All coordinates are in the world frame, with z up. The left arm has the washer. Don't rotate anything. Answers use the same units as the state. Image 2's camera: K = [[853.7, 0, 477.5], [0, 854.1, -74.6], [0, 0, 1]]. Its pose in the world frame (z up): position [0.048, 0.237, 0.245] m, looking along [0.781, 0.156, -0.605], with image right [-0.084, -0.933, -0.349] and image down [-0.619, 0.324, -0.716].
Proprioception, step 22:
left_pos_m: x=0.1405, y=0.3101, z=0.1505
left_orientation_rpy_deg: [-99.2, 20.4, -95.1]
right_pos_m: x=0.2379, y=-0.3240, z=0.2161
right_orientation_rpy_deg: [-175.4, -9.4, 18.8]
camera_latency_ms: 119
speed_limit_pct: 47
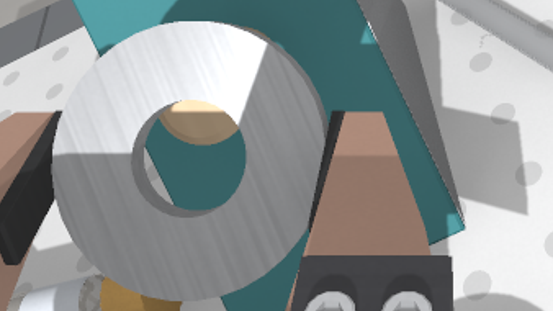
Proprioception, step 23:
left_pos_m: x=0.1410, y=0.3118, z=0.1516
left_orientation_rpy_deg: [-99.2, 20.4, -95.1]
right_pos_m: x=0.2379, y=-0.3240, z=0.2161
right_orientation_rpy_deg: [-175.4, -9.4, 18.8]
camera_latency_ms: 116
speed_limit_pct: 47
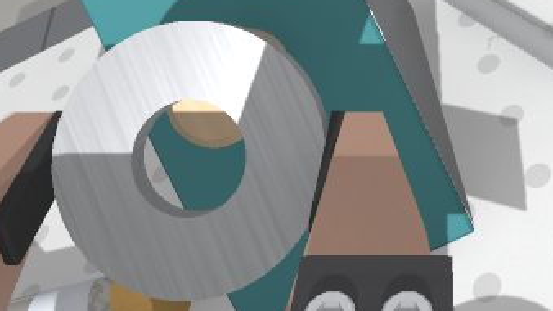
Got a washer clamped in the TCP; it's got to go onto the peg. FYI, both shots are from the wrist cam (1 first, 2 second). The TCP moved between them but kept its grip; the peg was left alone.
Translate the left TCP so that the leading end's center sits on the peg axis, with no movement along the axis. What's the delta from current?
x=0.0025, y=0.0016, z=0.0041
